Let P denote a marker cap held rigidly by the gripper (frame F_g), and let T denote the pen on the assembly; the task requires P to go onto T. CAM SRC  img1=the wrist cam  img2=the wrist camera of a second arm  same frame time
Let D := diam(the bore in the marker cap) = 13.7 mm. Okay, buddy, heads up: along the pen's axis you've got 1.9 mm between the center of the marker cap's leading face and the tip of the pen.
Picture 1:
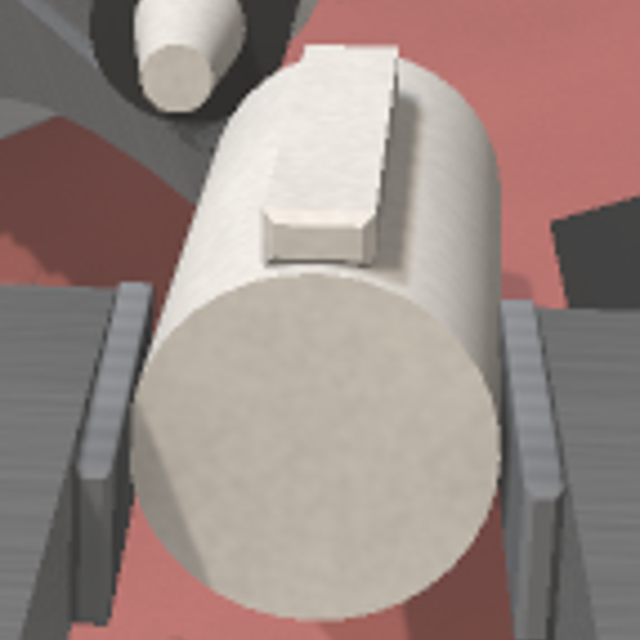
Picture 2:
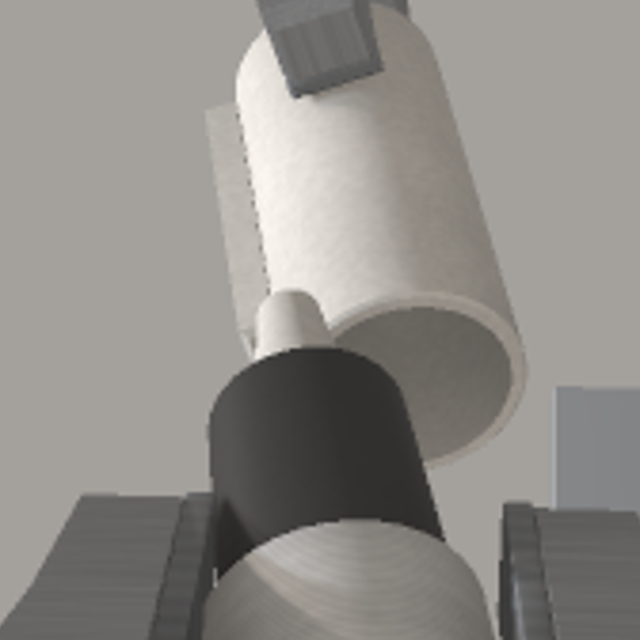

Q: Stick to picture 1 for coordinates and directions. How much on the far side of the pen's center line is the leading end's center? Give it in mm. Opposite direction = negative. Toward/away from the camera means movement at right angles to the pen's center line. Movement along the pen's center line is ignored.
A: 4
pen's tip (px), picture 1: (176, 78)
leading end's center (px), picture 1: (356, 189)
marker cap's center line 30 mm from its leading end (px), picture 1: (322, 396)
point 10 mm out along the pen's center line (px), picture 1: (163, 131)
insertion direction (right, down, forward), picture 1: [0.00, -0.26, 0.97]
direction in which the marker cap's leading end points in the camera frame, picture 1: [0.05, -0.26, 0.97]
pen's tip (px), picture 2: (289, 314)
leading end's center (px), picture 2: (409, 388)
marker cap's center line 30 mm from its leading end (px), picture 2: (348, 130)
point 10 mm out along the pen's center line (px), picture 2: (273, 224)
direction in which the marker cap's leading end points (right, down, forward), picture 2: [0.13, 0.61, -0.78]
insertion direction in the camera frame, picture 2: [0.12, 0.57, -0.81]
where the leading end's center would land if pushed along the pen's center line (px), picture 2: (413, 406)
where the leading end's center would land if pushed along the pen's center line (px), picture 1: (356, 178)
